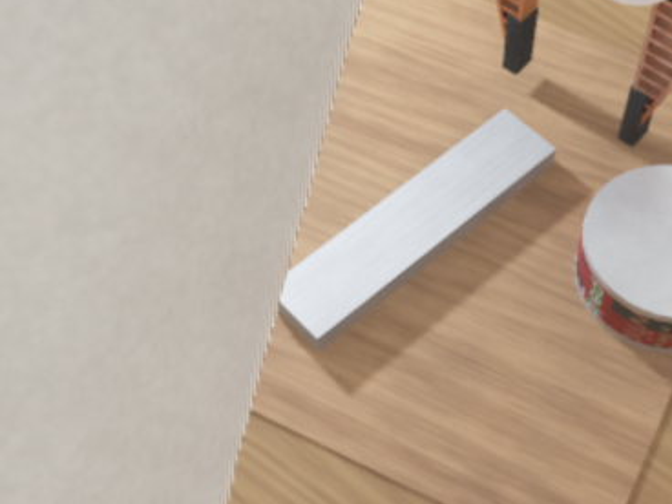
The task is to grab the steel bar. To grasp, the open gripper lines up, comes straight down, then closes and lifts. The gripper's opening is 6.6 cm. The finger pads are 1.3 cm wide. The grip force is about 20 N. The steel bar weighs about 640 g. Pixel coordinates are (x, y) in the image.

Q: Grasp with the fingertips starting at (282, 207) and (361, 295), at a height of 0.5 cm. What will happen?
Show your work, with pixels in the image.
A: Way in: a finger hits the steel bar at (350, 297).
Answer: A finger hits the steel bar on the way in.
